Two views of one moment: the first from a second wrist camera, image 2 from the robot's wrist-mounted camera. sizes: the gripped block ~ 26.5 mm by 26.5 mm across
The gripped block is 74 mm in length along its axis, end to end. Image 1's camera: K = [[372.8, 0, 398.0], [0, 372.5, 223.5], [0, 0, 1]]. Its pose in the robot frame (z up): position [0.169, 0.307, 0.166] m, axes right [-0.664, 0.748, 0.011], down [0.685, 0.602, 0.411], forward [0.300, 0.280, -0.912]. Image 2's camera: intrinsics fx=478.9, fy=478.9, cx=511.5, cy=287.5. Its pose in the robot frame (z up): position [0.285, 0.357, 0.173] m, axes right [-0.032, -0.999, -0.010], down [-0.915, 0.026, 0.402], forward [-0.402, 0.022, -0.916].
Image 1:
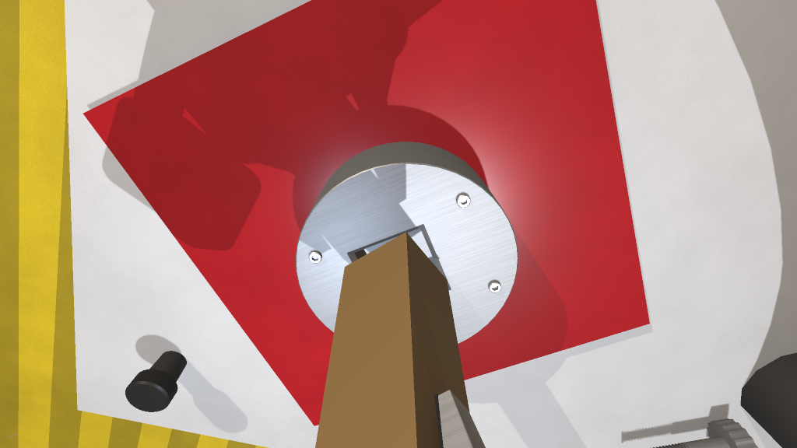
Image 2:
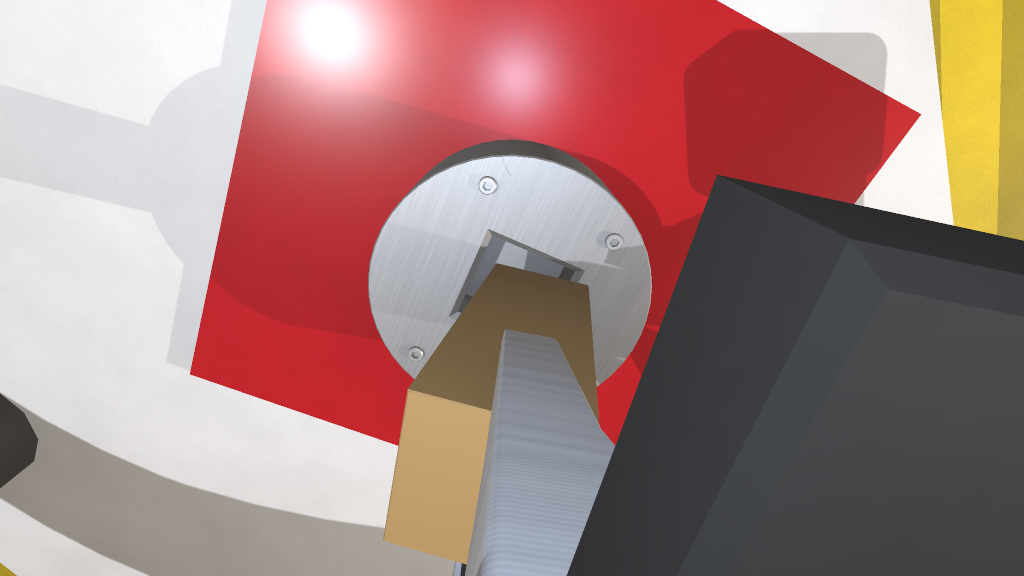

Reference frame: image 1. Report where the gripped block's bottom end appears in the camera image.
(396, 272)
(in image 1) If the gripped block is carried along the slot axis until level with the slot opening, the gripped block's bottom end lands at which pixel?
(396, 259)
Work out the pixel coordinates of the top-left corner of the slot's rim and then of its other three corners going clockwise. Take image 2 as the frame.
(491, 237), (575, 273), (536, 345), (457, 314)
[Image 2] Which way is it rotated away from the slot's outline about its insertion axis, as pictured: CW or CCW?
CCW
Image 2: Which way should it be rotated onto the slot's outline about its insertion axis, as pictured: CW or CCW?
CW
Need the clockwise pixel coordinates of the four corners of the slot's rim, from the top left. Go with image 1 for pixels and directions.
(353, 255), (420, 230), (445, 287), (382, 309)
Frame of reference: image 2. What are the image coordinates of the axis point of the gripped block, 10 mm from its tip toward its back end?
(528, 329)
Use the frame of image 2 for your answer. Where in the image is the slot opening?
(515, 294)
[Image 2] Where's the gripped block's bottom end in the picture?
(531, 317)
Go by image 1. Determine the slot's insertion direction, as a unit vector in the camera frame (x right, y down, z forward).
[-0.01, -0.41, 0.91]
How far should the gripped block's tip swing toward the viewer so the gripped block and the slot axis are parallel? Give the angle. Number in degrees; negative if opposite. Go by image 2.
8
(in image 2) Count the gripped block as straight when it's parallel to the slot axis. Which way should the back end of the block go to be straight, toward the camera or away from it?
Away from the camera, by 8°.
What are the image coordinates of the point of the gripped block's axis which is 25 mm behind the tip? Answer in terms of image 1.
(397, 327)
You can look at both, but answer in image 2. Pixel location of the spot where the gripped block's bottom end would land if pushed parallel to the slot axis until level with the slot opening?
(531, 302)
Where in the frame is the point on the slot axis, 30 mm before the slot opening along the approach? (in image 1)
(401, 321)
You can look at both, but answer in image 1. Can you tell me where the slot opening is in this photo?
(400, 271)
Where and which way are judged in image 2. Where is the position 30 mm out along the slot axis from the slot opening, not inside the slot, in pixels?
(514, 344)
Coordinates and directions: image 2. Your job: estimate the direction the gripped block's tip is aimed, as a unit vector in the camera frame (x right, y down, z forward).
[0.13, -0.28, 0.95]
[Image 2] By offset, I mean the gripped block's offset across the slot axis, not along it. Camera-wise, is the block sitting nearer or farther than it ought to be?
farther
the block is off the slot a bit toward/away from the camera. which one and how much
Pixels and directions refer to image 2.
away, 3.0 mm
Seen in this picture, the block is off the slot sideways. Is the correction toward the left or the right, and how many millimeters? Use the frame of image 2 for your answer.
Toward the left, 4.7 mm
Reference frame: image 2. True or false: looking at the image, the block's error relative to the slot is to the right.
True
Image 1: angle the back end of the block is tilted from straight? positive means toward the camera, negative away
-10°
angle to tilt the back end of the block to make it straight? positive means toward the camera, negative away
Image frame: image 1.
+10°
